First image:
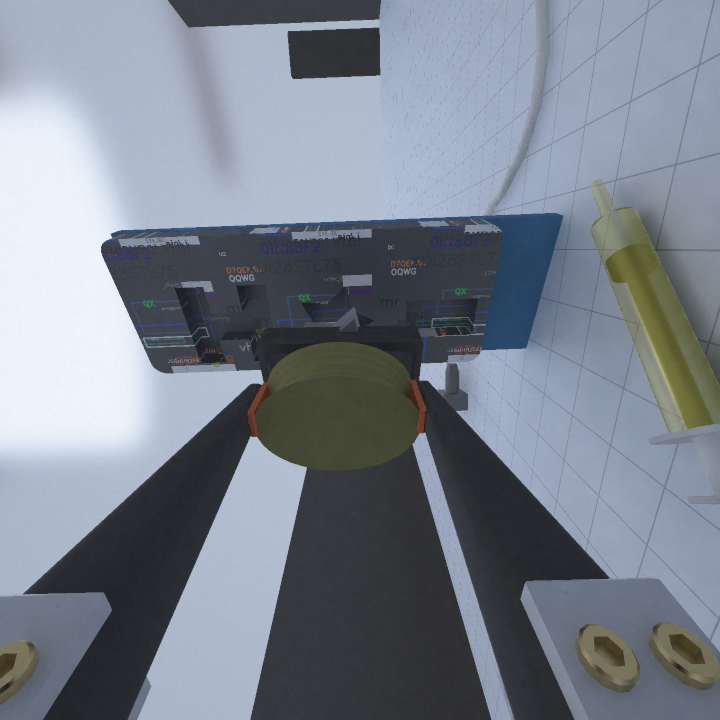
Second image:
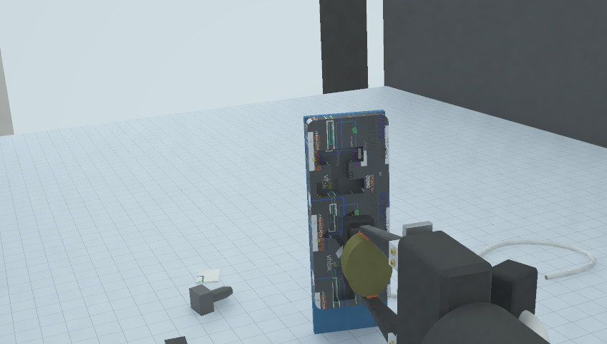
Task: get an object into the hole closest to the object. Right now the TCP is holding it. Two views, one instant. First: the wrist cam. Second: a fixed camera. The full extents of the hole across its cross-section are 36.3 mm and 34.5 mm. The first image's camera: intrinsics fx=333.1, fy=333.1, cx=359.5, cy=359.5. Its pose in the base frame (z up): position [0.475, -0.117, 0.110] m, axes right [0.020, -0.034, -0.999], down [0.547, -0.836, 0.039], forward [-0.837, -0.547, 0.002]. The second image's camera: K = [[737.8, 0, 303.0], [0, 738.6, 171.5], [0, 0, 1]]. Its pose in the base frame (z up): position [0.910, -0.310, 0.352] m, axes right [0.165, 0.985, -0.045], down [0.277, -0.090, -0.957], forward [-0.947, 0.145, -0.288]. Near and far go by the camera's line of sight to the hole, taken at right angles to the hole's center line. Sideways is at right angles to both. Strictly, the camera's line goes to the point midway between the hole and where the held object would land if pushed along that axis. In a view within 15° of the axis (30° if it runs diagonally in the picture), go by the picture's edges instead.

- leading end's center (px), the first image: (342, 342)
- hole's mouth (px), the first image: (335, 322)
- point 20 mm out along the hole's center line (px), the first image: (333, 343)
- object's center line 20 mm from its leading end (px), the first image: (340, 370)
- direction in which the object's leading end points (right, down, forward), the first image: [-0.02, -0.55, 0.84]
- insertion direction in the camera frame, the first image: [-0.02, -0.55, 0.84]
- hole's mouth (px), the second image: (341, 228)
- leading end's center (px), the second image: (354, 244)
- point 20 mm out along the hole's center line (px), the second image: (347, 237)
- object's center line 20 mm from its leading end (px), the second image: (360, 254)
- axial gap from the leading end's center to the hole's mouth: 28 mm
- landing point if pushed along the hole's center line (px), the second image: (347, 232)
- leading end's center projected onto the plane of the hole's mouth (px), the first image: (343, 313)

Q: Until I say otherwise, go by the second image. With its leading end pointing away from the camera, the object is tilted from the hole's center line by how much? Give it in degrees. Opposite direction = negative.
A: 0.0

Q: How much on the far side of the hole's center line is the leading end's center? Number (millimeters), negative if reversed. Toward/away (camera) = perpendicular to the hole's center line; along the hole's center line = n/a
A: 6

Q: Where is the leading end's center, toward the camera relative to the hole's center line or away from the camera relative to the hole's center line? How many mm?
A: 6 mm away

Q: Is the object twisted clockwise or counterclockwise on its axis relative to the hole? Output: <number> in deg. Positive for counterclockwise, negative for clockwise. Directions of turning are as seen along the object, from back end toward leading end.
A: -1.4

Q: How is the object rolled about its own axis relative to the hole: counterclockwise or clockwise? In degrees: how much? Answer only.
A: 1.4° clockwise

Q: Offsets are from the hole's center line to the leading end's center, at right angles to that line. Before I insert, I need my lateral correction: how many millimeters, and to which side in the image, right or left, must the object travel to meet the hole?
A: 2 mm, left

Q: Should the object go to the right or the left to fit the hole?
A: It should go to the left.
